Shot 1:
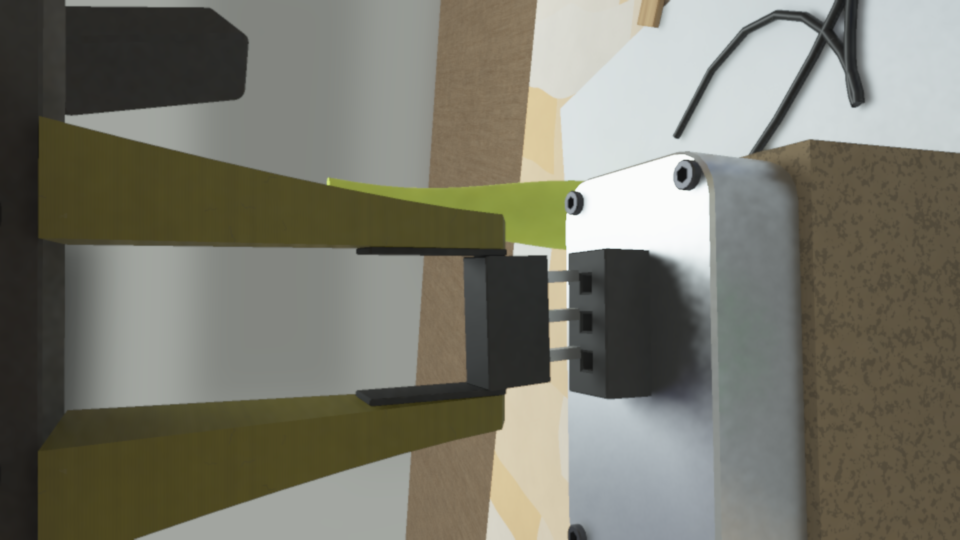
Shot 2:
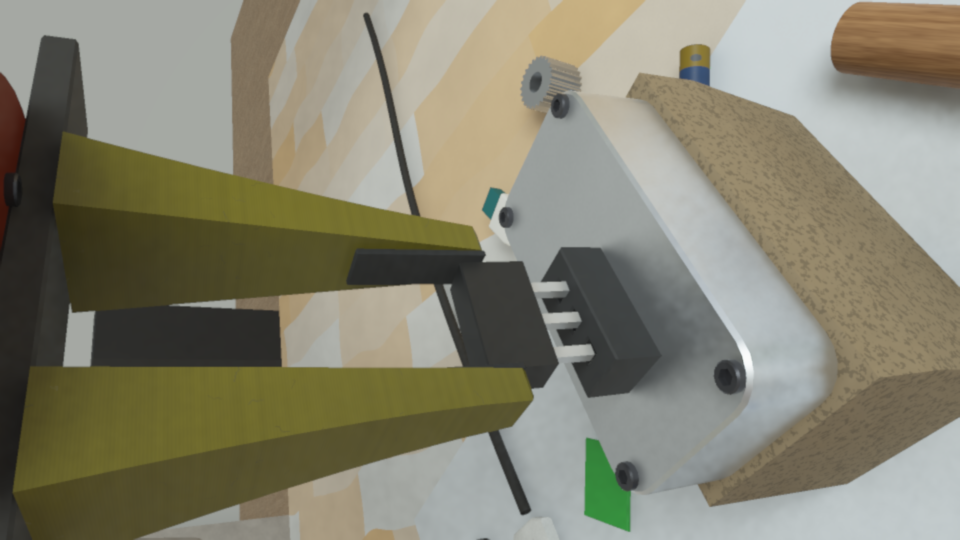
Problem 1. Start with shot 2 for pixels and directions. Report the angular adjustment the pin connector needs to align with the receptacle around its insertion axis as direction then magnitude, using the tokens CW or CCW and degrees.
CCW 3
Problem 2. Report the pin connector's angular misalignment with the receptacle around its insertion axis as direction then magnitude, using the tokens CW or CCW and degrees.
CW 3
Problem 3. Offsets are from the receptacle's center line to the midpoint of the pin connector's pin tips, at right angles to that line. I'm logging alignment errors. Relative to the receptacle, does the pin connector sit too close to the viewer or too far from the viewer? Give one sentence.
It sits too close to the viewer.
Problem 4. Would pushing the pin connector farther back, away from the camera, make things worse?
No
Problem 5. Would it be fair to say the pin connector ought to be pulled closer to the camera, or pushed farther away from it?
pushed
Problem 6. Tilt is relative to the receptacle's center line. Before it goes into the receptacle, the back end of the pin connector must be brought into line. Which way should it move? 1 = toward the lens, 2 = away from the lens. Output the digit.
1
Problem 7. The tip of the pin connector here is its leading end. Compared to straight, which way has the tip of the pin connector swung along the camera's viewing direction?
Toward the camera
